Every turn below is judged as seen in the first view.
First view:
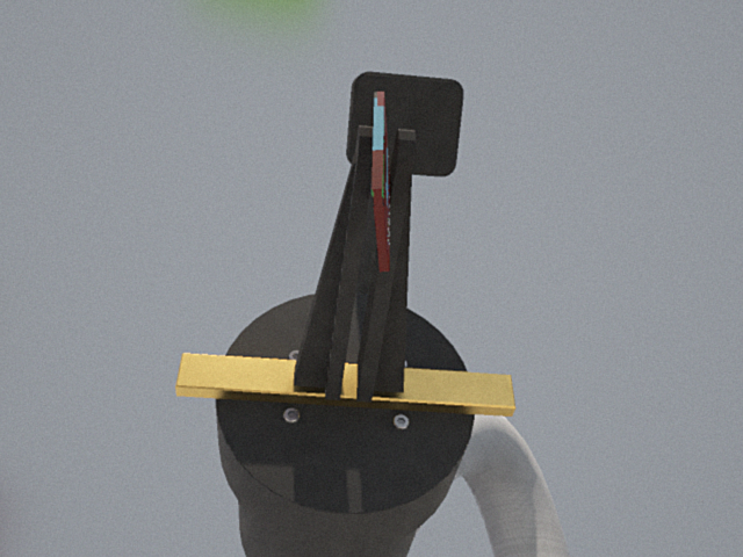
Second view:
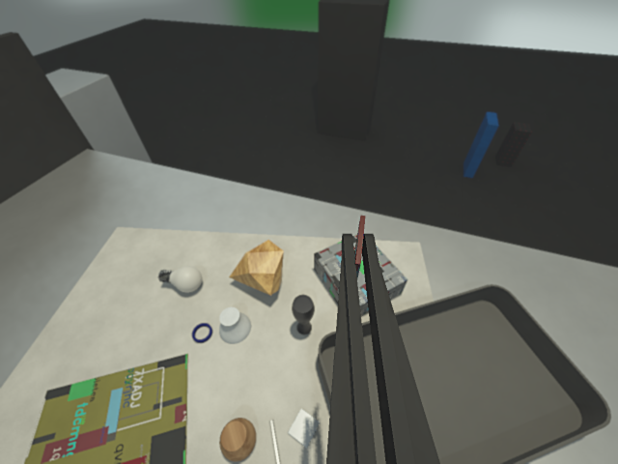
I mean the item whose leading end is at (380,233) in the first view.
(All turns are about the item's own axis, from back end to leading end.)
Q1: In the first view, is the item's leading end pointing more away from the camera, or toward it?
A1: toward

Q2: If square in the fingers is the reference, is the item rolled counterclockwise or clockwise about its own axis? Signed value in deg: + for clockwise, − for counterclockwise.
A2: -10

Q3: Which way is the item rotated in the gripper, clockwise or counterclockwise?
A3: counterclockwise
